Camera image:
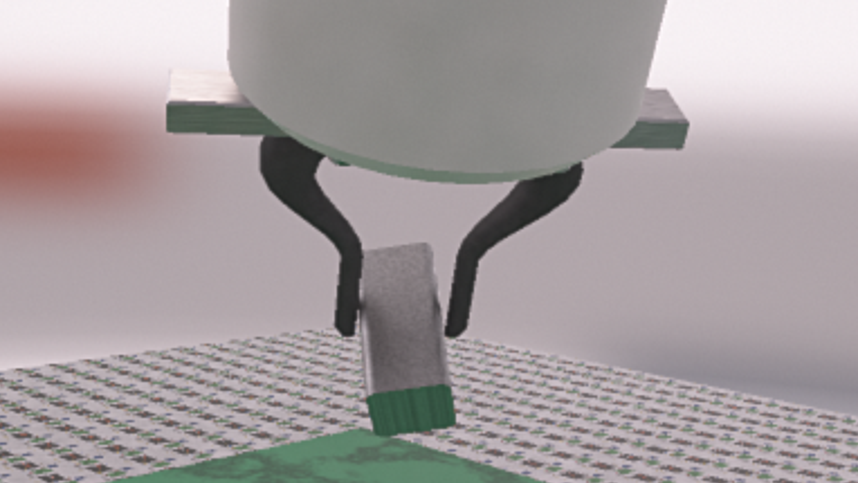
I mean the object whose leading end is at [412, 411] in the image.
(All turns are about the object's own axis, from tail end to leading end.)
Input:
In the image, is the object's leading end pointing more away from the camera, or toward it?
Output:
Toward
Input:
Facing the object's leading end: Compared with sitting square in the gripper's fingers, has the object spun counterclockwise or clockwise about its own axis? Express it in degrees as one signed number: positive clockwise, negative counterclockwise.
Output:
-14
